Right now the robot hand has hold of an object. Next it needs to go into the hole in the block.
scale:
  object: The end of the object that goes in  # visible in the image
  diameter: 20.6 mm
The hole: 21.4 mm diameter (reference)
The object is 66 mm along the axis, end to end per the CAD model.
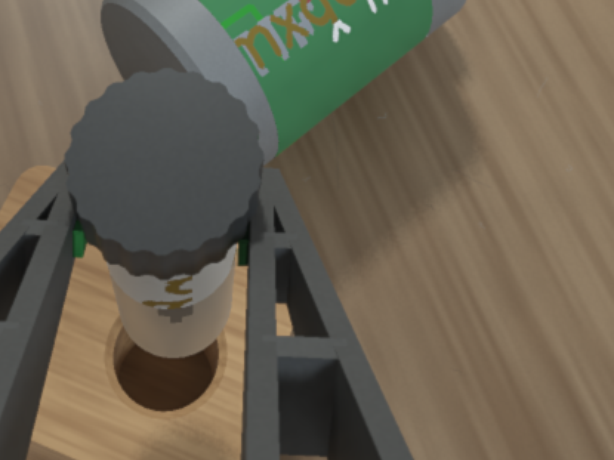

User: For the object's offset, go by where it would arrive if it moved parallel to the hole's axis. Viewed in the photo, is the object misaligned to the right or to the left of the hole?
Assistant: Right
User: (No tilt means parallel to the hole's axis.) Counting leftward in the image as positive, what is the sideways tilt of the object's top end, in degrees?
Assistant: 2°
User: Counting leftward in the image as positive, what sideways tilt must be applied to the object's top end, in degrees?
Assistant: -2°
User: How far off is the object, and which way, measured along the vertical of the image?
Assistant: 4 mm toward the top
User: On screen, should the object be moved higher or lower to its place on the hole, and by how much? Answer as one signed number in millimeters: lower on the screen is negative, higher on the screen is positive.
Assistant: -4 mm
